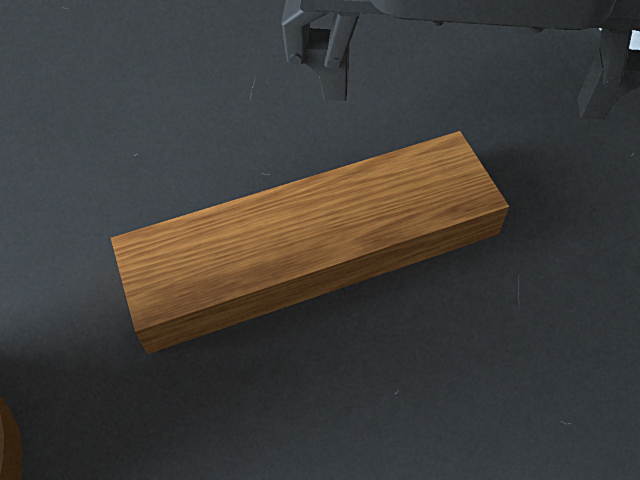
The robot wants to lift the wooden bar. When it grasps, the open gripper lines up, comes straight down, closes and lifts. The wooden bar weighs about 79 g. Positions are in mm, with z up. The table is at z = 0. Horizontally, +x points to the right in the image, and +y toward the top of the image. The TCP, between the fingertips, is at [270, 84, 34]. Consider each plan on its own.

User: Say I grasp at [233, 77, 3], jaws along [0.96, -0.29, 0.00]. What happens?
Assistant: A finger hits the wooden bar on the way in.

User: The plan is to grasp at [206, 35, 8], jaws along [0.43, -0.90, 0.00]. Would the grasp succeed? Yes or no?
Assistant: Yes

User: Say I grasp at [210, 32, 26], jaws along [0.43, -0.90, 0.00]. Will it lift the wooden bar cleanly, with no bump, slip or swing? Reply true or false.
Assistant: false

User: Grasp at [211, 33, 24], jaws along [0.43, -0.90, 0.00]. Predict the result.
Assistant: The fingers miss it, and close on air.

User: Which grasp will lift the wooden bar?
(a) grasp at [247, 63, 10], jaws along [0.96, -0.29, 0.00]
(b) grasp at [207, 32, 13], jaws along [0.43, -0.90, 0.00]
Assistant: (b)

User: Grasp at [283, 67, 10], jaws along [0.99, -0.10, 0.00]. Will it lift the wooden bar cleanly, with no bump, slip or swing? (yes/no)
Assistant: no

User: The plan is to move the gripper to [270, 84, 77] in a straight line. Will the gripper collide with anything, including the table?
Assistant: No.

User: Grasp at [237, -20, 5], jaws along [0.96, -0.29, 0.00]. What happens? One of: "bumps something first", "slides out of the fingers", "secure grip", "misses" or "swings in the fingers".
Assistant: bumps something first

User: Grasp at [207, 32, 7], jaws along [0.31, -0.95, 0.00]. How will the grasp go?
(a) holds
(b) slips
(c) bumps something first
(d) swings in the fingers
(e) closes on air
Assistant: a

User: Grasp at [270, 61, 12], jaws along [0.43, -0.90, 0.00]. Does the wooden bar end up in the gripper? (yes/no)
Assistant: yes

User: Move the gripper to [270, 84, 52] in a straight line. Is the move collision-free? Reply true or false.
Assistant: true

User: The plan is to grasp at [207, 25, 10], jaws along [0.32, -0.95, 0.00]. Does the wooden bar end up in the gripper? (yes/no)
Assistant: yes

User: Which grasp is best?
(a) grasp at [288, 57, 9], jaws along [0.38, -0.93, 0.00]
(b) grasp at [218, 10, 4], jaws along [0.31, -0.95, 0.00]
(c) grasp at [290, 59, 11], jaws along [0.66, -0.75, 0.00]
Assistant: (b)
